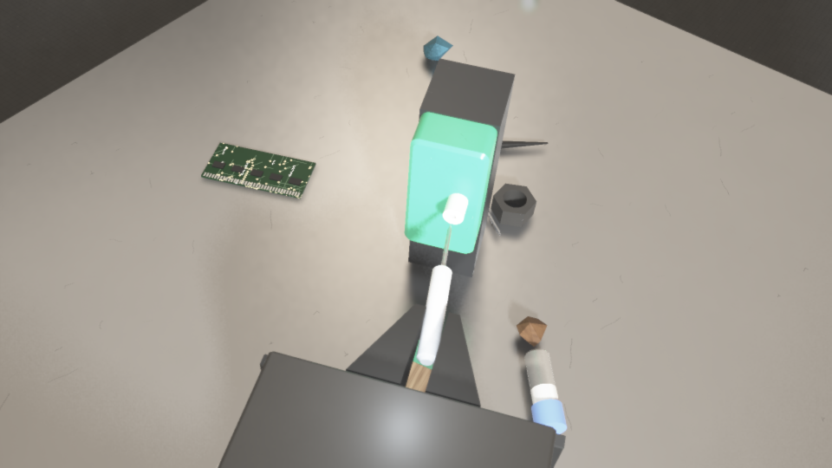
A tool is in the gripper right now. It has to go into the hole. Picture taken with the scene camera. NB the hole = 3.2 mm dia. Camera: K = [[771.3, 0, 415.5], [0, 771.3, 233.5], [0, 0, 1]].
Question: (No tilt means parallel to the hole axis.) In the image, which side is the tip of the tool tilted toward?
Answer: Left

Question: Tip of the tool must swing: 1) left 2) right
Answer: 2

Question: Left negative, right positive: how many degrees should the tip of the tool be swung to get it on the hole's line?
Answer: 6°
